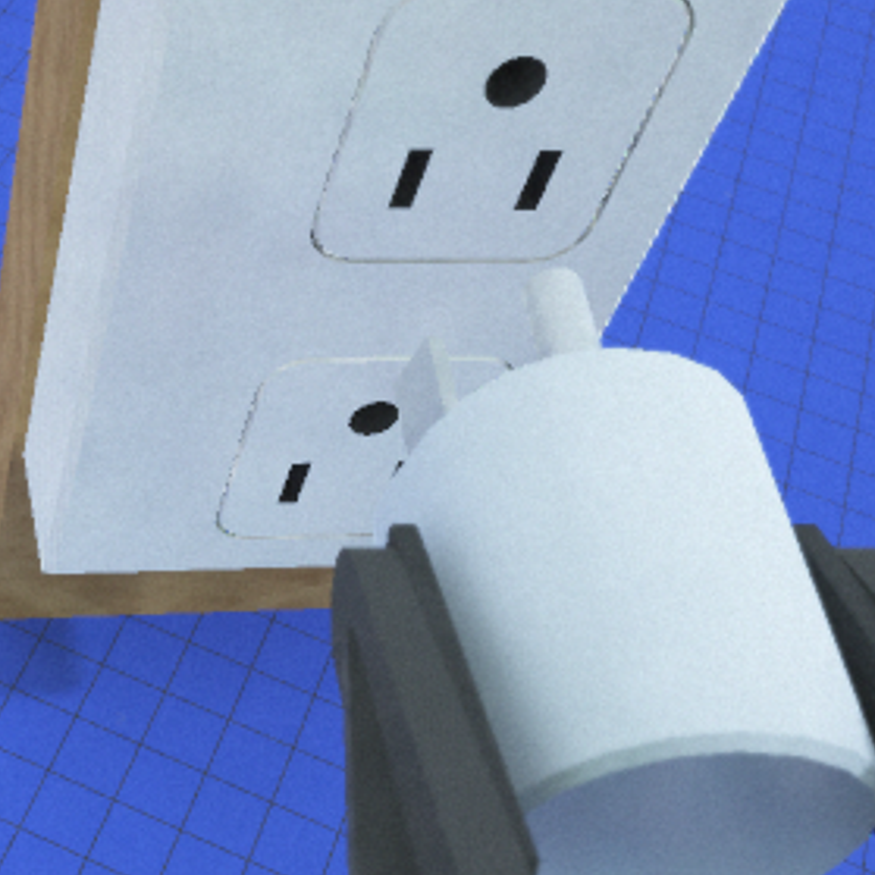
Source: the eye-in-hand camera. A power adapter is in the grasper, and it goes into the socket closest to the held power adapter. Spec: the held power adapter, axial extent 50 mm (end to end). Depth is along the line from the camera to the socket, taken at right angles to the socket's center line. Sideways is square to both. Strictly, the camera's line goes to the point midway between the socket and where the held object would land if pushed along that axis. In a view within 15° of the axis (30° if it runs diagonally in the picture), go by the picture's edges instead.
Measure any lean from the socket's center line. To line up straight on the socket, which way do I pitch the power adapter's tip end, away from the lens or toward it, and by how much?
Toward the lens, 4°
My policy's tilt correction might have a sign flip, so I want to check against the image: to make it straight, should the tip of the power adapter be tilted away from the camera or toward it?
The tip should be tilted toward the camera.
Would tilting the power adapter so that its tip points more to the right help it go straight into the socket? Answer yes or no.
no
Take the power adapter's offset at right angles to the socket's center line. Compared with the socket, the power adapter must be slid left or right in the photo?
Right
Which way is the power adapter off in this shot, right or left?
It's off to the left.
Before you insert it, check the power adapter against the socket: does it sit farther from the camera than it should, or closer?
Farther
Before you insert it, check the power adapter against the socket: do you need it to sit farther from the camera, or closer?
Closer
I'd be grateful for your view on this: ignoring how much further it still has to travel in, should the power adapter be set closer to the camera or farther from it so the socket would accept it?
closer
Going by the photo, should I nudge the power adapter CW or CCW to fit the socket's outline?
Nudge it 11° CCW.
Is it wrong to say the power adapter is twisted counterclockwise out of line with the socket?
Yes
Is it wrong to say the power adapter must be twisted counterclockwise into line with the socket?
No
